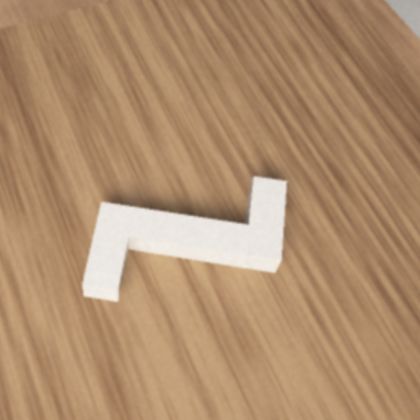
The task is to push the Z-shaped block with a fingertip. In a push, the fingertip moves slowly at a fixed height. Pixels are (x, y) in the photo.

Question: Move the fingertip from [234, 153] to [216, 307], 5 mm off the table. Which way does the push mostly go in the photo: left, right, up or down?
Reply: down

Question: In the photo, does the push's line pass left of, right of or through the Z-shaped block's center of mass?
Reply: Right of it

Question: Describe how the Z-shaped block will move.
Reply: It slides, and turns clockwise by about 45° (seen from above).
